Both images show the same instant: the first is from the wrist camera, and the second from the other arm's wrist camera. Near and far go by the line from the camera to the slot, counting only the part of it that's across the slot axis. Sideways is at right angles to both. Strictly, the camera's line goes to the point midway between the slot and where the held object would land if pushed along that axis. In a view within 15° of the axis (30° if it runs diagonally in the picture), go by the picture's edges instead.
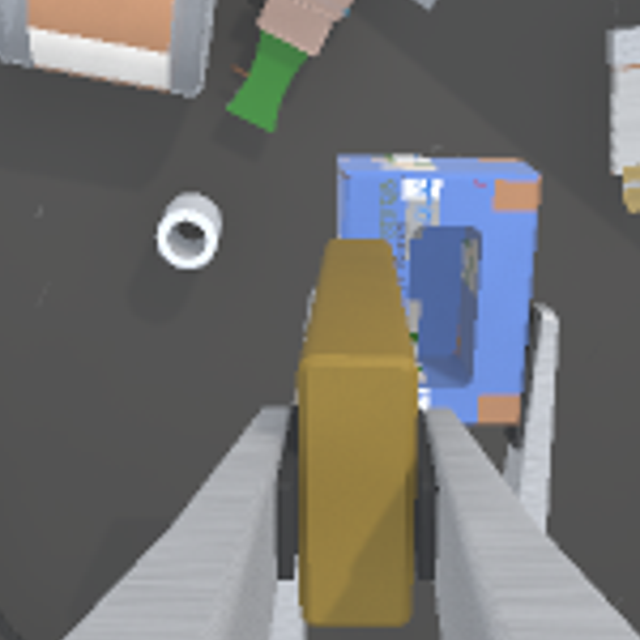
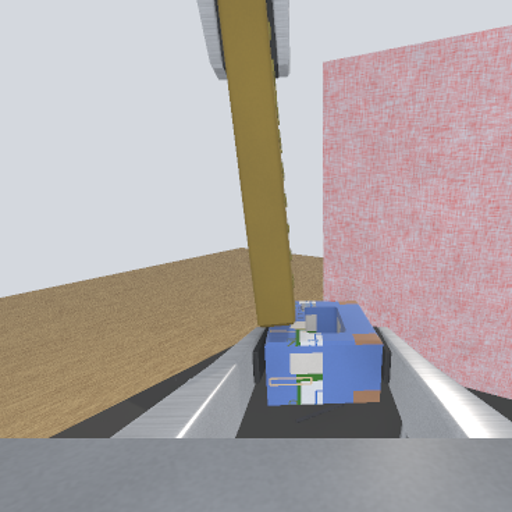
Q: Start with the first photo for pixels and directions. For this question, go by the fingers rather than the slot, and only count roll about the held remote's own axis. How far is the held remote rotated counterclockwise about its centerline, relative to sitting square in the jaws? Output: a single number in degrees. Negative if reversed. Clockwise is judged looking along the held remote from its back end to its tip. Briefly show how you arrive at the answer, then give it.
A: Across its tip, its midline runs from (330, 320) to (385, 320)
Square in the fingers, that would run from (330, 320) to (385, 320)
So it's rolled about 0°
=> 0

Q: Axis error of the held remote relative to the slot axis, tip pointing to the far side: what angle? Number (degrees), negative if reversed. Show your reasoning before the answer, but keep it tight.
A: If it were straight, the held remote would be seen about 16° from end-on
It's seen about 11° from end-on
Its back end leans 16 - 11 = 5° to the near side, so its tip points to the far side
=> 5

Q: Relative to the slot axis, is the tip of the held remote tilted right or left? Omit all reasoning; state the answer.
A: Right
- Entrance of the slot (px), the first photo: (442, 309)
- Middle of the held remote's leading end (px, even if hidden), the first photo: (358, 320)
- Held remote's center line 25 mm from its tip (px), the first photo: (357, 341)
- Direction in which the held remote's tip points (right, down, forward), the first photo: [-0.01, -0.31, 0.95]
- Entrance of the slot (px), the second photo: (323, 318)
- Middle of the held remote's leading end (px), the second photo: (278, 316)
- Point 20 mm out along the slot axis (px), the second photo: (323, 278)
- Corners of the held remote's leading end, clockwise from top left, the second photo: (267, 309), (292, 307), (292, 324), (260, 327)
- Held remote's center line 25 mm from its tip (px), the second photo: (273, 264)
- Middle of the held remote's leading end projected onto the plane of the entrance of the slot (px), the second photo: (278, 320)
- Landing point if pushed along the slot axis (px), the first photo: (357, 318)
